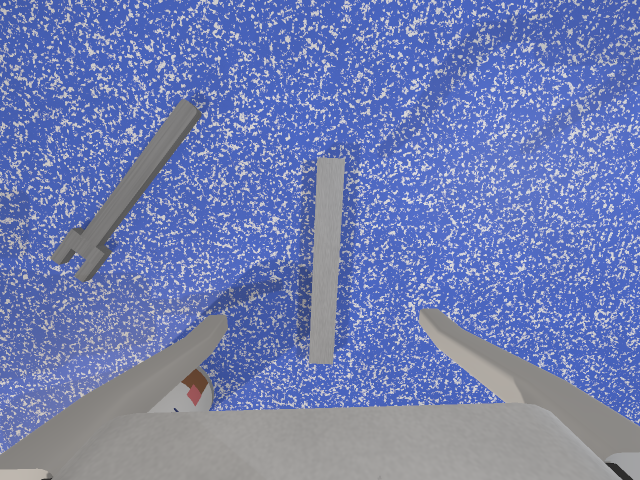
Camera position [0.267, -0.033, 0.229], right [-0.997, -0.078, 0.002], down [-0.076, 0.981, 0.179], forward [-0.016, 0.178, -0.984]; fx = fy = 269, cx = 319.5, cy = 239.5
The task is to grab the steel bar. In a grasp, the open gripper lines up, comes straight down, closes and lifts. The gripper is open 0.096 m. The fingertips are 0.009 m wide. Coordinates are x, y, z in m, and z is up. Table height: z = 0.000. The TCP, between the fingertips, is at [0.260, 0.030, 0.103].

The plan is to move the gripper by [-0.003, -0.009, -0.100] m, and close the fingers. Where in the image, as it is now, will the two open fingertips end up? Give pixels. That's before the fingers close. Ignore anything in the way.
[270, 257] and [382, 254]

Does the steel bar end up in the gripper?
Yes.

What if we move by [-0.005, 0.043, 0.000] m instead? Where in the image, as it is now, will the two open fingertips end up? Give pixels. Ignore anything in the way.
[236, 399] and [417, 394]

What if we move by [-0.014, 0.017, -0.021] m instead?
[262, 334] and [425, 330]

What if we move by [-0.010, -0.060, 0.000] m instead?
[251, 204] and [459, 198]

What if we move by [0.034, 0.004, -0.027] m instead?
[186, 303] and [345, 298]
